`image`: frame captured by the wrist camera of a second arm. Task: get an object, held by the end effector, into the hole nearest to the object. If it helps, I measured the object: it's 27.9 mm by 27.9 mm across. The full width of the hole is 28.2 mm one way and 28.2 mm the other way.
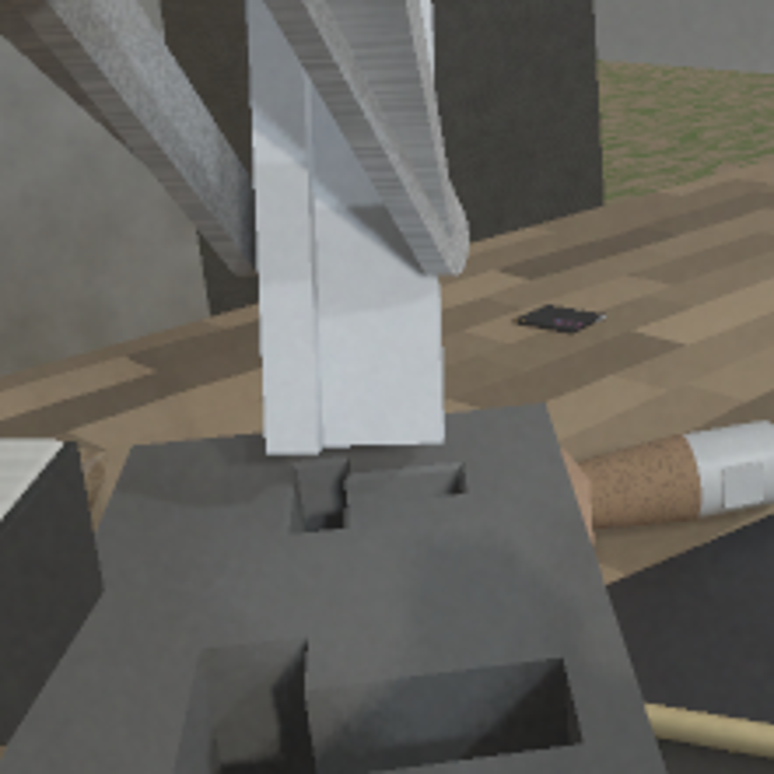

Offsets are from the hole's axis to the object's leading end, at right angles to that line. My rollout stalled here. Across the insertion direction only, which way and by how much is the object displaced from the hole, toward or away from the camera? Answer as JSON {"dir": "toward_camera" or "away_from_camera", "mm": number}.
{"dir": "away_from_camera", "mm": 5.2}
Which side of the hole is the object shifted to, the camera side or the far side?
The far side, 5.2 mm.
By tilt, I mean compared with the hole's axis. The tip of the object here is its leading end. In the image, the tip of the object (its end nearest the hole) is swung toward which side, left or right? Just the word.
left
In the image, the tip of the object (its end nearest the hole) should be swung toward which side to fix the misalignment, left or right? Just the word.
right
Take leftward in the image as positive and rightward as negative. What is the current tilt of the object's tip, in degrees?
5.0°
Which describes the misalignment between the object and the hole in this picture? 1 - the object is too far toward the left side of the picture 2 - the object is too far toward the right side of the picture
1
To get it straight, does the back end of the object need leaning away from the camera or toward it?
Toward the camera
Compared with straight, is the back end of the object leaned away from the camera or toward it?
Away from the camera
